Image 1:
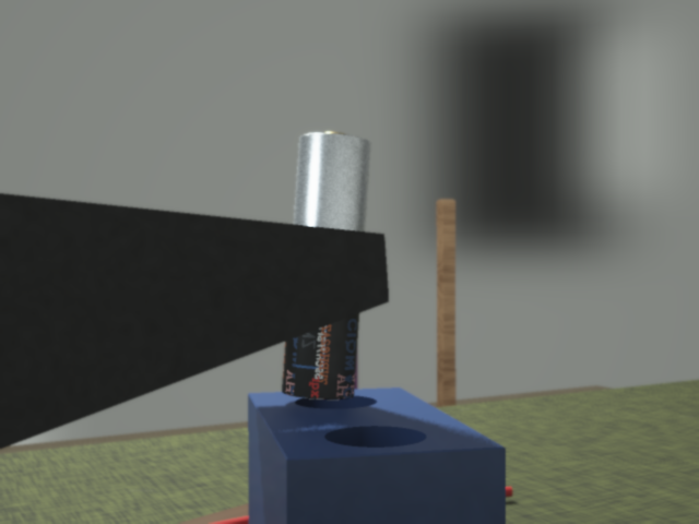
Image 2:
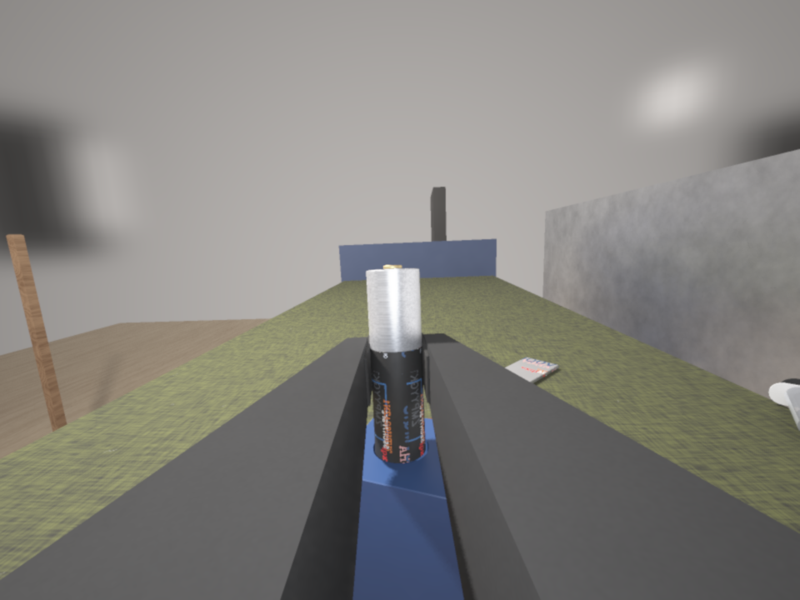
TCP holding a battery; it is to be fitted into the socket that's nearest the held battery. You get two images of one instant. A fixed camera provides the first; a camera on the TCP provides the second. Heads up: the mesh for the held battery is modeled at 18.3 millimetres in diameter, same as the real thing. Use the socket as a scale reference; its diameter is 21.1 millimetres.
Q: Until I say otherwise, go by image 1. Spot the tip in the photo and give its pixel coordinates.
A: (317, 395)

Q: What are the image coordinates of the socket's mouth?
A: (335, 401)

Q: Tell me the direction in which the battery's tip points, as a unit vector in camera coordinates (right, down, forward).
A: [-0.07, 1.00, -0.03]

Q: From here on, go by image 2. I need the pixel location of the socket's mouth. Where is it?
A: (401, 446)

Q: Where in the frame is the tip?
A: (400, 449)

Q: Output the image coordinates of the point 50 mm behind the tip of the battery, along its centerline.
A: (394, 312)

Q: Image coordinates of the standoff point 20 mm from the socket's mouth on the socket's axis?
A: (398, 396)

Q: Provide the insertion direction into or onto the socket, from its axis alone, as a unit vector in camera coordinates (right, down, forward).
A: [0.04, 0.98, 0.17]

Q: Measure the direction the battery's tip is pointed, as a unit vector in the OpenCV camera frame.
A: [0.04, 1.00, 0.09]

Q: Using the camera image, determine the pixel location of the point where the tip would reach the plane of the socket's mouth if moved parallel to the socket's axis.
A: (400, 454)

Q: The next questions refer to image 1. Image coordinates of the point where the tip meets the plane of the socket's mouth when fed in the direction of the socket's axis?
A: (317, 403)

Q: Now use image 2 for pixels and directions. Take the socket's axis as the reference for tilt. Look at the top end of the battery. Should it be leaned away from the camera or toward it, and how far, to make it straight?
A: Toward the camera, 5 degrees

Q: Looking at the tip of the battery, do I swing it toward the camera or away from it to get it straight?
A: Away

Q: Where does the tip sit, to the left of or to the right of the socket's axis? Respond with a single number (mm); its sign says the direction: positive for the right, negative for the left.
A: -0.3

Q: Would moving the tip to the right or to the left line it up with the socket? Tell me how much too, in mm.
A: Right, 0.3 mm

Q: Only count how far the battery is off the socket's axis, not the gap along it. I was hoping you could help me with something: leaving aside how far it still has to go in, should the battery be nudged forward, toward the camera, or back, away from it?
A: back

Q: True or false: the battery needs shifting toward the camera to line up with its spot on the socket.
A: False
